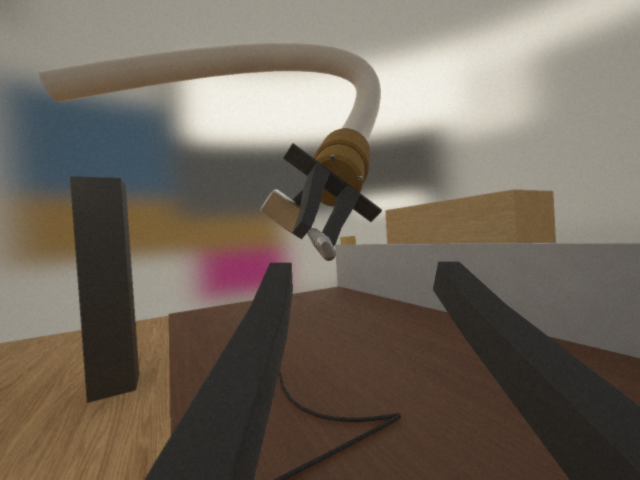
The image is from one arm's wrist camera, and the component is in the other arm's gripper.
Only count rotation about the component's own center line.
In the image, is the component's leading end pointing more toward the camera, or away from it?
Toward
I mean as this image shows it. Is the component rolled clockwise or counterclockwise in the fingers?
Clockwise
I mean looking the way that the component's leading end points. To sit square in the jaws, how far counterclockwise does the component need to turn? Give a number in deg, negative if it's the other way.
-29
